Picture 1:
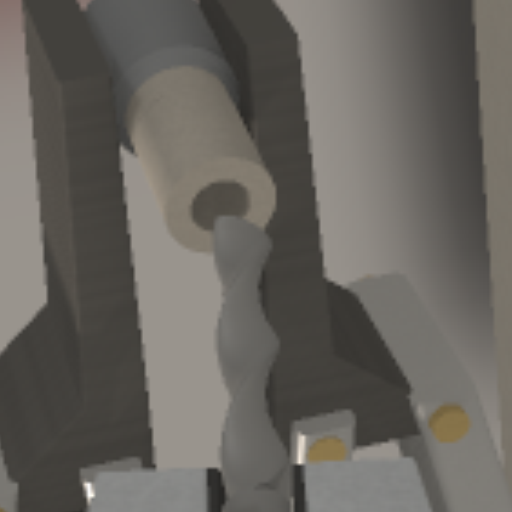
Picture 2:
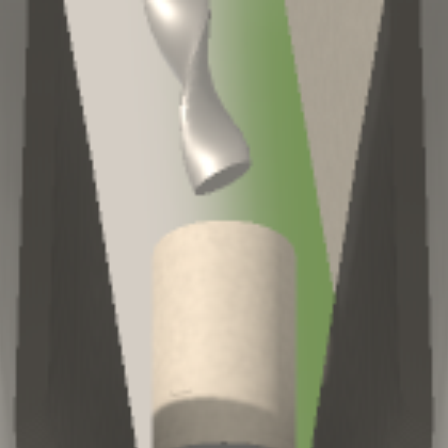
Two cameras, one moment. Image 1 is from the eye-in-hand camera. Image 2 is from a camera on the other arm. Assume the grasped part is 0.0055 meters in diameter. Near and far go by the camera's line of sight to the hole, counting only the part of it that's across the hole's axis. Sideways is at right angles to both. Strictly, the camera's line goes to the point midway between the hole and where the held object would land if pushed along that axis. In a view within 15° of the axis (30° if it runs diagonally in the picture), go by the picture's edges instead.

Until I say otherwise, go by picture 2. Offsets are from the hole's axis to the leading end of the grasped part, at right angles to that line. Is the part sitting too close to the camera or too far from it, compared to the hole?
Too far
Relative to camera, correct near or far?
Near
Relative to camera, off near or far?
Far
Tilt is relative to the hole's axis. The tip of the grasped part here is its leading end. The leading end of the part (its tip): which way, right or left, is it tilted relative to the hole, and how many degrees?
Right, 14°
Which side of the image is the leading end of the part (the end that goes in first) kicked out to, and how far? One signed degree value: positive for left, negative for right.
-14°
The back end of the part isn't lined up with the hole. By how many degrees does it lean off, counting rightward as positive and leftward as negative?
-14°
